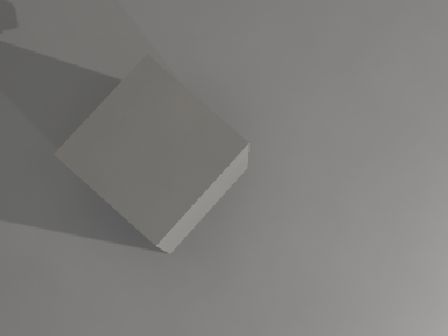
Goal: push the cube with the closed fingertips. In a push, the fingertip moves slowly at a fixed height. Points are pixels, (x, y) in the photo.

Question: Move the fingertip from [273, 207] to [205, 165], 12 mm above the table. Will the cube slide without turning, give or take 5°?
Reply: No.
